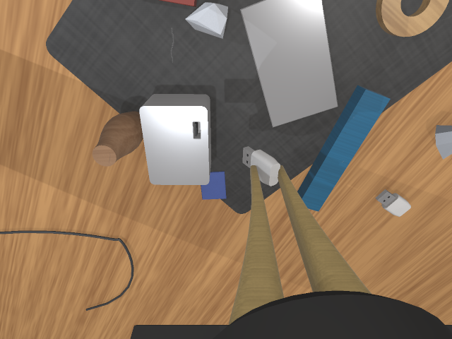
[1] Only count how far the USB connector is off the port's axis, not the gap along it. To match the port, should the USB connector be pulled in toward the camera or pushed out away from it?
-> Pulled in
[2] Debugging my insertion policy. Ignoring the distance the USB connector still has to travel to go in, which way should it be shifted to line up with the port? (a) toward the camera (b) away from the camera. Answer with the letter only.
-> a
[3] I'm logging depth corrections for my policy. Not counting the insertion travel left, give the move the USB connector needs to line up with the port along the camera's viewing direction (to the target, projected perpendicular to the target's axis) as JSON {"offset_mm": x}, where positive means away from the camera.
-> {"offset_mm": -12}
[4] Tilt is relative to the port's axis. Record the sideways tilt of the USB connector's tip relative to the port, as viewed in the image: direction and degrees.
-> Left, 32°
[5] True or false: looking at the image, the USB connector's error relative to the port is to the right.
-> True
